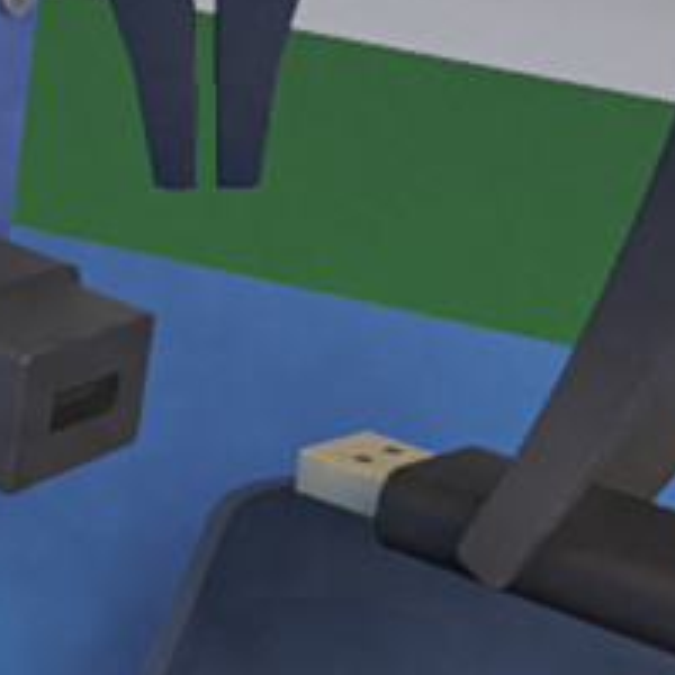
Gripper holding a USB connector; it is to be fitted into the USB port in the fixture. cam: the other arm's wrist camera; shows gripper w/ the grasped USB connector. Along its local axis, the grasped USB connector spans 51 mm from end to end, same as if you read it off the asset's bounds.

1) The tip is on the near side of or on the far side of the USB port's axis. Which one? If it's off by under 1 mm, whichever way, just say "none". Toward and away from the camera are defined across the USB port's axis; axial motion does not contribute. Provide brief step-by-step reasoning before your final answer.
Tip at (331, 460), USB port at (85, 402)
Gap along the axis ≈ 32.2 mm
Pushed straight in, it lands at (89, 363)
Its miss has a component of 10.9 px to the near side
Scale that way ≈ 4.7 px/mm
Offset = 10.9 / 4.7 = 2.3 mm
So: Near side
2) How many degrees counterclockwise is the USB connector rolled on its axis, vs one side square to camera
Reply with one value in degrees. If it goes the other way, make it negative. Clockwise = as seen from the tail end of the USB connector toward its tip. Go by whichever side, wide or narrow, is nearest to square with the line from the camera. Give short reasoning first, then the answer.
Across its tip, its midline runs from (328, 480) to (333, 439)
Square to the camera, that would run from (324, 480) to (338, 440)
So it's rolled about 20° counterclockwise
So: 20
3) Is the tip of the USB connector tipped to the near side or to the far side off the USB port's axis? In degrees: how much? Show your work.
If it were straight, the USB connector would be seen about 65° from end-on
It's seen about 57° from end-on
Its tail end leans 65 - 57 = 8° to the near side, so its tip points to the far side
So: Far side, 8°
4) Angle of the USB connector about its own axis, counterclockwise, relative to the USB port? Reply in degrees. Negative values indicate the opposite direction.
-4
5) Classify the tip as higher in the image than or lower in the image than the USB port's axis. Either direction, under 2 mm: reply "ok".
Higher
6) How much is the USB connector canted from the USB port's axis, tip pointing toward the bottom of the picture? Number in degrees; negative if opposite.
2
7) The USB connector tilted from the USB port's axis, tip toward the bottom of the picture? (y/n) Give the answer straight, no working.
Yes
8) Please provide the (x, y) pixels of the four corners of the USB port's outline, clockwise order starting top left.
(53, 395), (120, 370), (114, 409), (48, 435)
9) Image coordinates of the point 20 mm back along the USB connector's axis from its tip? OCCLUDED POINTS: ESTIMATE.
(493, 516)
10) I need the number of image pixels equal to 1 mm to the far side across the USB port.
4.7
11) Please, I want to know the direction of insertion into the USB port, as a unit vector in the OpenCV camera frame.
[-0.81, -0.30, 0.51]
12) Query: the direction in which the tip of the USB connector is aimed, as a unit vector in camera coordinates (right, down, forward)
[-0.75, -0.23, 0.62]
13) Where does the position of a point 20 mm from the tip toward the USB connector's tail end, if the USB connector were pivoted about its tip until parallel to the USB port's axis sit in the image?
(501, 528)
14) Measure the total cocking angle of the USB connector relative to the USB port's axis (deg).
8°
